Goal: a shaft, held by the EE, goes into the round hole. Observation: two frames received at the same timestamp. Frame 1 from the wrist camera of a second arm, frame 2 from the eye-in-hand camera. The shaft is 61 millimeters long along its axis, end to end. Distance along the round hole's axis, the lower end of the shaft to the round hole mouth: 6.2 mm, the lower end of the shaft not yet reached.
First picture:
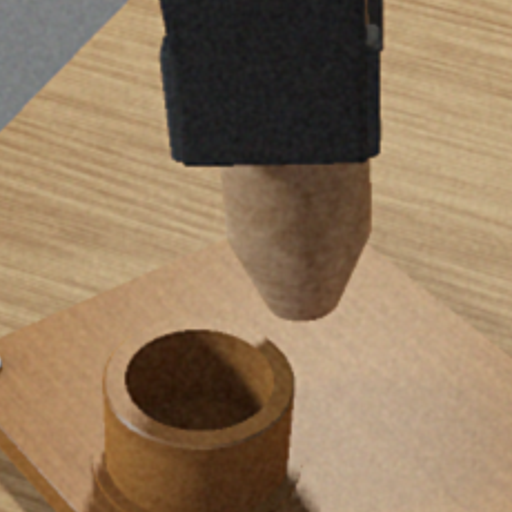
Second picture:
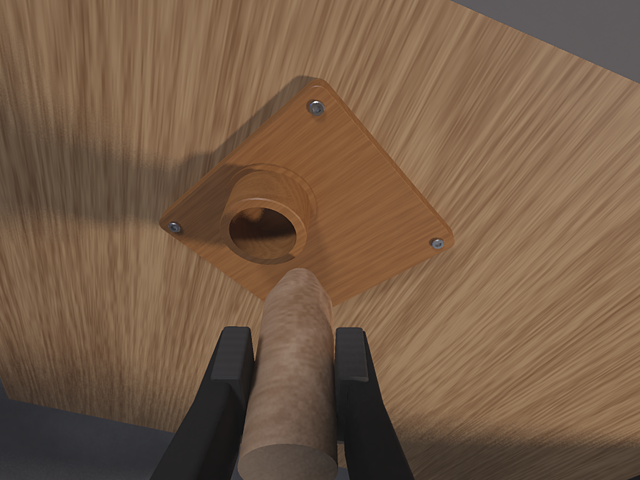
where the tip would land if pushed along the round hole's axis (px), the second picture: (301, 267)

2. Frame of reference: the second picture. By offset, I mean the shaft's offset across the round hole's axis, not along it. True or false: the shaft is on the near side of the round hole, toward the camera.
False

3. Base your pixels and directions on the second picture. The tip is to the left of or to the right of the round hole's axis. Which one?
right
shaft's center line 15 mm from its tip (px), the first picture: (297, 213)
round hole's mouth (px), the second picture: (262, 234)
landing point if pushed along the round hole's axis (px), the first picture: (300, 331)
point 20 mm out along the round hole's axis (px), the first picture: (202, 271)
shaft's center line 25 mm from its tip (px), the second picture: (296, 338)
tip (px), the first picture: (302, 299)
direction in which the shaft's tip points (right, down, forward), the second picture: [0.00, -0.57, 0.82]
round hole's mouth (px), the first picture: (199, 378)
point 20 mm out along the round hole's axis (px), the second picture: (250, 280)
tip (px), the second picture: (300, 280)

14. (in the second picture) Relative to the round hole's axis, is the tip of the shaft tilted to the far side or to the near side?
far side

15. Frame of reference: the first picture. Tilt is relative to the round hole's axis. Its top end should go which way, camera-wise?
Toward the camera.

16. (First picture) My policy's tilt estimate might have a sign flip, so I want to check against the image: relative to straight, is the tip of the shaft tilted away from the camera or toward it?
The tip is tilted toward the camera.

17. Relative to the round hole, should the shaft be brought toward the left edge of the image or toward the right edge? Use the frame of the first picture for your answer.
It should be brought toward the left edge.
